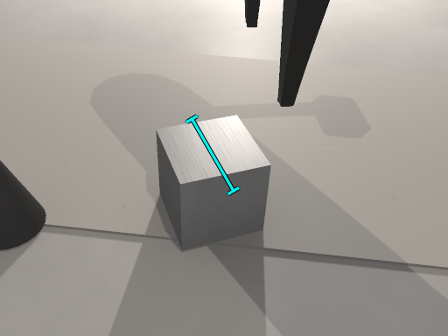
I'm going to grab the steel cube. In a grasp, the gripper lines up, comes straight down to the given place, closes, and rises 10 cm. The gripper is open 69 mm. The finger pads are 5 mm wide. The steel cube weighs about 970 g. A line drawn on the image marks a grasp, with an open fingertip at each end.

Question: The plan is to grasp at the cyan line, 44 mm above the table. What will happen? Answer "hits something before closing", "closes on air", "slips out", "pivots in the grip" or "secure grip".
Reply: secure grip
